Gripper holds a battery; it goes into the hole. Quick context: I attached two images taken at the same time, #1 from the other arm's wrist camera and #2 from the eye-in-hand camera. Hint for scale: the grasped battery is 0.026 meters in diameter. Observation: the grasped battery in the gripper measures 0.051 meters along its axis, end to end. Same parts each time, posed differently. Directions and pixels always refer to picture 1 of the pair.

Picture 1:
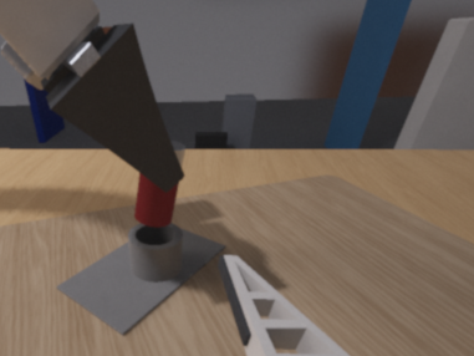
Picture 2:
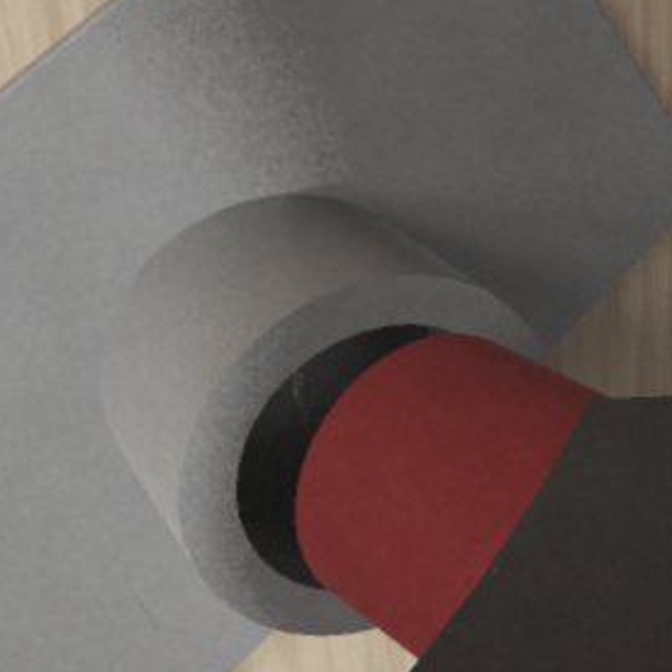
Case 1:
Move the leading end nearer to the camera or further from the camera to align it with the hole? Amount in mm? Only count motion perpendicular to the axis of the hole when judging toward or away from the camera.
nearer, 4.0 mm

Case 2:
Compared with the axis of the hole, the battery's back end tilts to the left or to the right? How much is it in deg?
right, 10°

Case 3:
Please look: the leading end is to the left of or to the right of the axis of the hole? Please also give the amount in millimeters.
left, 1.3 mm

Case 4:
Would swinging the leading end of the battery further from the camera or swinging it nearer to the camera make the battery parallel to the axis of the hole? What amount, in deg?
further, 3°
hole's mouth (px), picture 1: x=155, y=234
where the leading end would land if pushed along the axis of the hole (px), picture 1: x=153, y=231
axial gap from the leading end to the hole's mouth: 10.3 mm

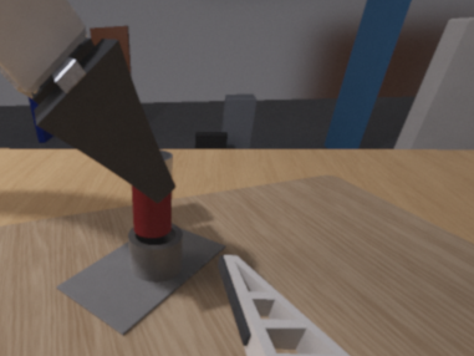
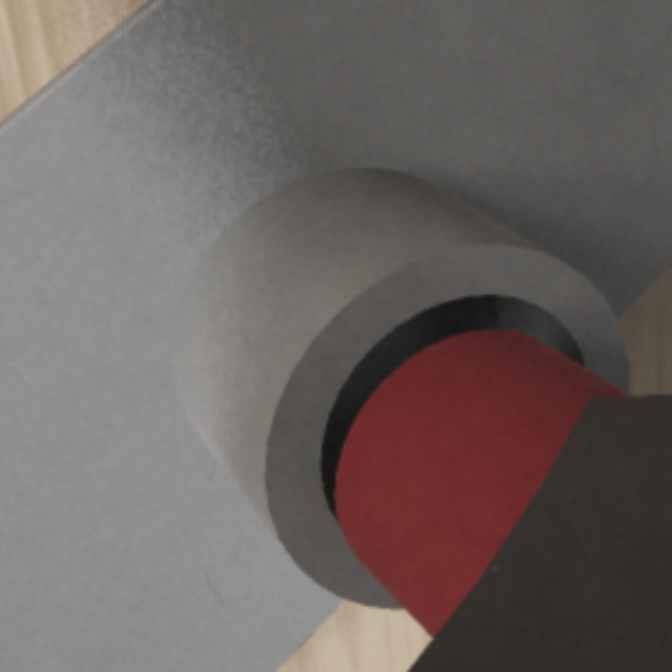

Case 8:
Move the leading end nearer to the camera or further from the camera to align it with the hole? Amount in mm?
further, 0.6 mm

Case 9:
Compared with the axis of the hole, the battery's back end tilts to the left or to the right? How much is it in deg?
right, 1°

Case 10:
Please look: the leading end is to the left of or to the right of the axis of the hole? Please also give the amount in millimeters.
left, 1.9 mm

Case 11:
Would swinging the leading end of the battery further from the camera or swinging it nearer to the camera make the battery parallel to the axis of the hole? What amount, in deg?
further, 2°
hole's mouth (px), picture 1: x=155, y=234
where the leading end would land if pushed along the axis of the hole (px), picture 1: x=152, y=234
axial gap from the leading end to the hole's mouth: 4.7 mm

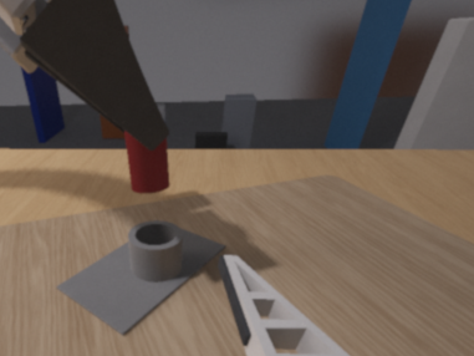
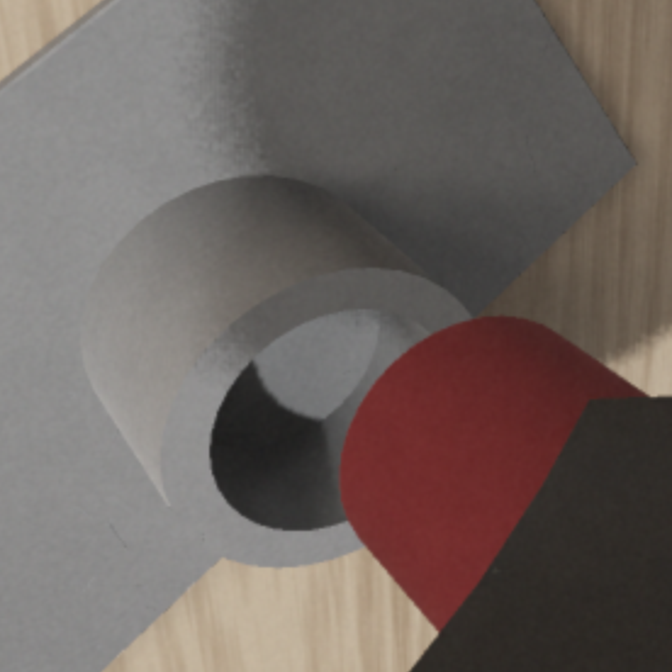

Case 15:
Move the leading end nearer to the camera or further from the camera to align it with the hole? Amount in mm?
nearer, 13.8 mm

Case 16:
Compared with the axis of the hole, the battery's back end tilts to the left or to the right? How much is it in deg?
left, 3°

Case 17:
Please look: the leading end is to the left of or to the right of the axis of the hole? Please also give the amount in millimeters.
left, 2.4 mm

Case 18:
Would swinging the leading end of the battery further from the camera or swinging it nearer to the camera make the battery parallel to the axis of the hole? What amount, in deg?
further, 6°
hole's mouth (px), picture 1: x=155, y=234
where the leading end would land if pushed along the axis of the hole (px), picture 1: x=151, y=224
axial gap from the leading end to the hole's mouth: 28.7 mm

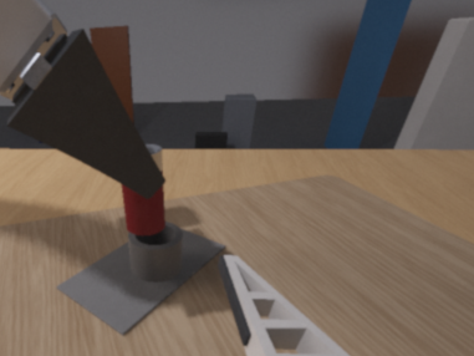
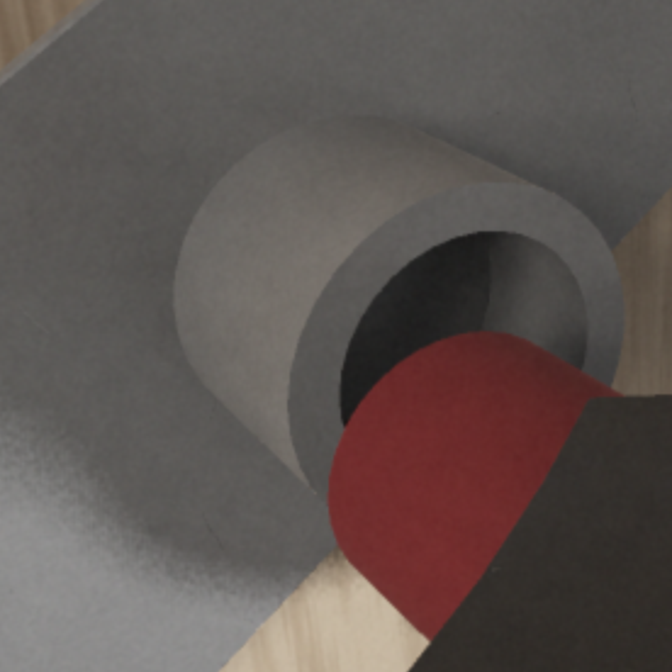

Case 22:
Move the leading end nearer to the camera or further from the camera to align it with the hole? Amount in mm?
further, 5.5 mm

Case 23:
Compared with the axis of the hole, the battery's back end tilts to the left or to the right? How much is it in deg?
left, 2°

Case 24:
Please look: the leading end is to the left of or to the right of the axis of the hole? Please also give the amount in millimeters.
left, 6.3 mm

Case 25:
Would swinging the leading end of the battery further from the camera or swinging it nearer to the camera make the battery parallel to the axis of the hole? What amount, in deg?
further, 3°
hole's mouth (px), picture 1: x=155, y=234
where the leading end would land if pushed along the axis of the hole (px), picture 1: x=146, y=238
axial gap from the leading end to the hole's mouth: 9.8 mm

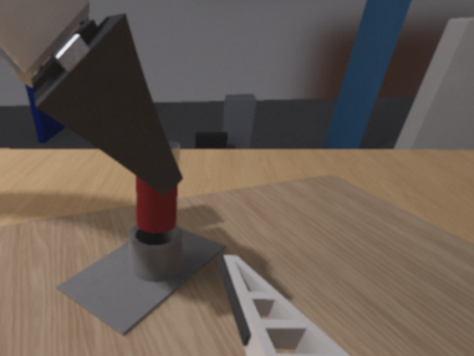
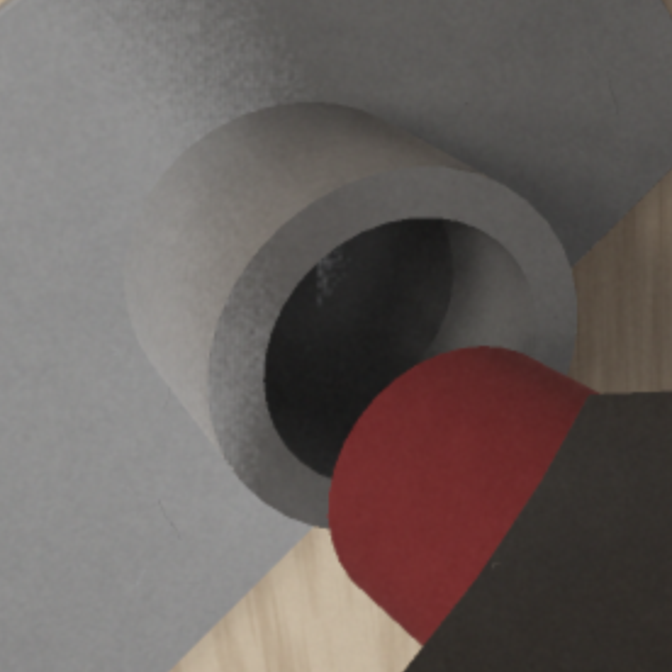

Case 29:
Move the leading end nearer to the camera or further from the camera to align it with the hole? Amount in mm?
further, 7.6 mm

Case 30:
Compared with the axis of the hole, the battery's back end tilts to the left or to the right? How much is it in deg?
right, 2°

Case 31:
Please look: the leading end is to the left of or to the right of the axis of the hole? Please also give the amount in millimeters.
right, 0.8 mm

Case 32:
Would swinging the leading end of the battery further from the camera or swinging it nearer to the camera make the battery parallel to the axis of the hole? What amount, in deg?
further, 5°
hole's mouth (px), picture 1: x=155, y=234
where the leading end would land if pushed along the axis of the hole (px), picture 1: x=156, y=239
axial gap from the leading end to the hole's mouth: 12.2 mm
